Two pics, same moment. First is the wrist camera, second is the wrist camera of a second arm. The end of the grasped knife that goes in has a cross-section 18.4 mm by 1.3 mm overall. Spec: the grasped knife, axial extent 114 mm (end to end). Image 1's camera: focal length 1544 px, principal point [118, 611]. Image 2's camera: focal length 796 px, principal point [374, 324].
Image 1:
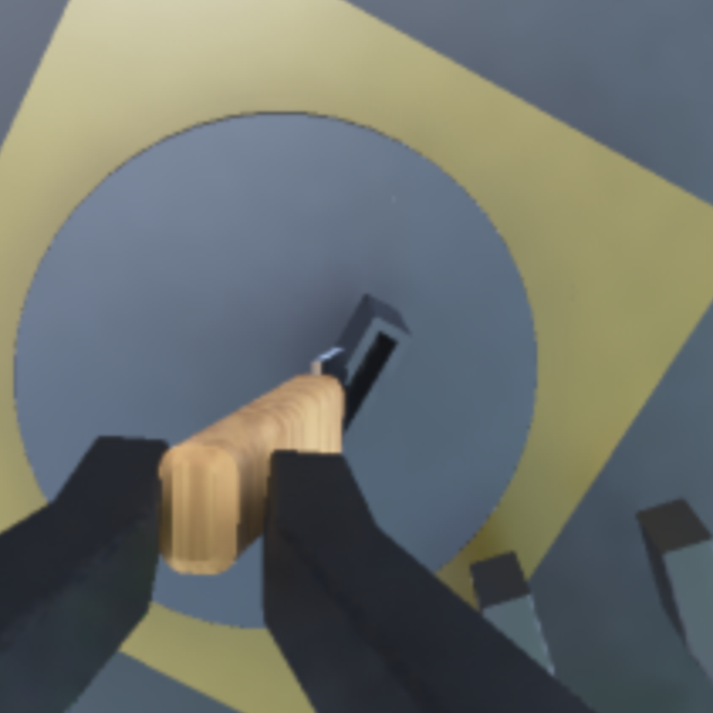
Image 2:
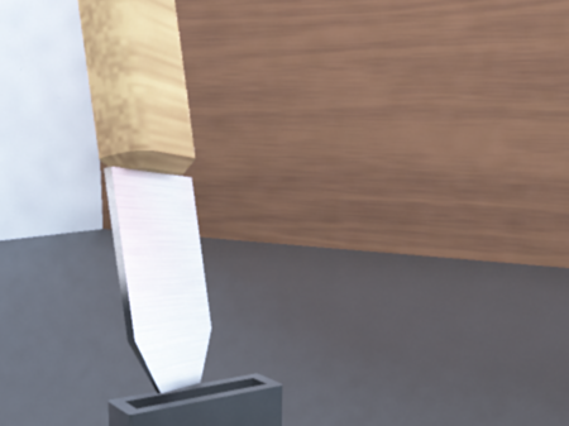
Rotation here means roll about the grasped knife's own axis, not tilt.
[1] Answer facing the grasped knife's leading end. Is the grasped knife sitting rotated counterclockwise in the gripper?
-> No
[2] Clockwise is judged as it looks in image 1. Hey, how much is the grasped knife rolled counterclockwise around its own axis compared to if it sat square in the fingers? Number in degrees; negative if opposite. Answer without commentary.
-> 4
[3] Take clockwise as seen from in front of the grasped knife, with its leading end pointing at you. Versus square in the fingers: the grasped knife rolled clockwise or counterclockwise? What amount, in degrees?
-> Clockwise, 4 deg
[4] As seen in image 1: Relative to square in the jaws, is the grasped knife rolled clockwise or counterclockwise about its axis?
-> Counterclockwise
